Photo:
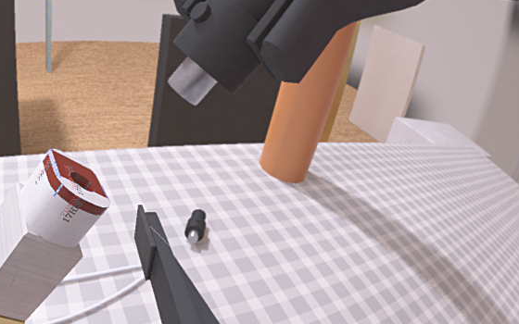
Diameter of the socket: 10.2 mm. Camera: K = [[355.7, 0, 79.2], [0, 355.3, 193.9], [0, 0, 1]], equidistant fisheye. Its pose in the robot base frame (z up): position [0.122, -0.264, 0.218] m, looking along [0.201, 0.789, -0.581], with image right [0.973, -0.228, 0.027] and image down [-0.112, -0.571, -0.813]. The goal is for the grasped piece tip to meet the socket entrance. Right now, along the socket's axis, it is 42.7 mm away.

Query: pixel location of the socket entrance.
[82, 181]
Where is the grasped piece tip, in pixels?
[182, 92]
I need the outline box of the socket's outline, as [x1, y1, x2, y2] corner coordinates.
[70, 172, 94, 192]
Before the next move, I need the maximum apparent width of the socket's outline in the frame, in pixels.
30 px
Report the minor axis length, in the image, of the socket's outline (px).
10 px
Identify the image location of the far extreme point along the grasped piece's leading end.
[183, 90]
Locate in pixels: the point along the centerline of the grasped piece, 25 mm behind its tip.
[249, 14]
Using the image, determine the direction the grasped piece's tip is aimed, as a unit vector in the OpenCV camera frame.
[-0.54, 0.65, 0.54]
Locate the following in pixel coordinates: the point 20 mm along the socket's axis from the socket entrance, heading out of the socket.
[118, 135]
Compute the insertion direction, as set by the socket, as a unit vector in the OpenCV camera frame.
[-0.57, 0.73, 0.37]
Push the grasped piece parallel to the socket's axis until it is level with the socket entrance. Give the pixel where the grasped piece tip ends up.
[78, 221]
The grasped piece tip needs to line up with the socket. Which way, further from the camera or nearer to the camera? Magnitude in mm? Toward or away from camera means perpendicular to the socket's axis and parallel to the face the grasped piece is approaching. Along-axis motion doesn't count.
Further, 27.0 mm
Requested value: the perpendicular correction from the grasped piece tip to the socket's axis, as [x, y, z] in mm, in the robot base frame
[7.6, 26.2, -5.2]
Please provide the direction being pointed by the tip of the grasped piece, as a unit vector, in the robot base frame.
[-0.49, 0.18, -0.85]
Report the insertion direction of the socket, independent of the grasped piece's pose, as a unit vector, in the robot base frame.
[-0.57, 0.00, -0.83]
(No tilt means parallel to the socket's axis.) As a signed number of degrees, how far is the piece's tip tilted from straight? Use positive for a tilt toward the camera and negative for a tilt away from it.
-11.0°
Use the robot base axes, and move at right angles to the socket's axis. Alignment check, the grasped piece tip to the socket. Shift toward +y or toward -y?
+y
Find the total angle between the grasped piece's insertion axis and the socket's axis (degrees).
11.1°
